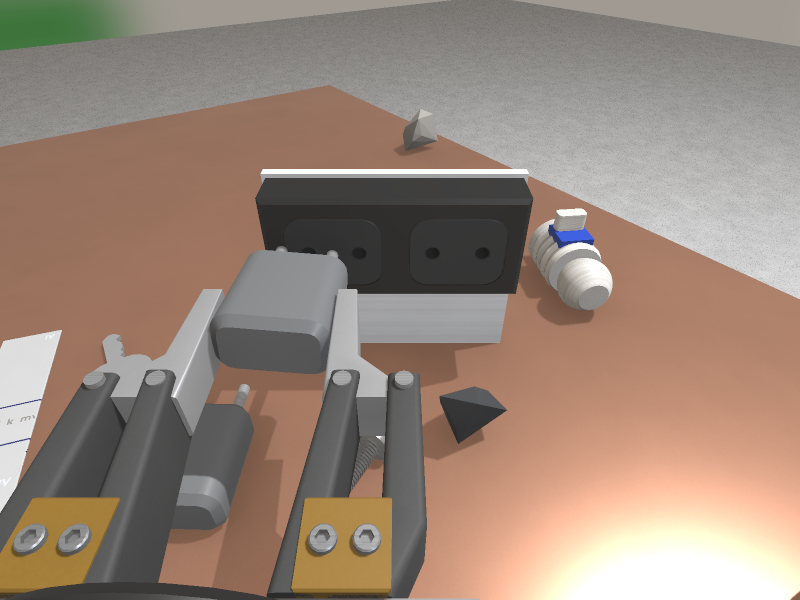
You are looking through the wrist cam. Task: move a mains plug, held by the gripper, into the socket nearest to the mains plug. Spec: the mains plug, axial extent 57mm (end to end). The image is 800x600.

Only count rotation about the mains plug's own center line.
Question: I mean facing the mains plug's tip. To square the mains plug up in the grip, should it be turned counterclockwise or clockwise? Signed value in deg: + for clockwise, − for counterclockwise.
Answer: 4
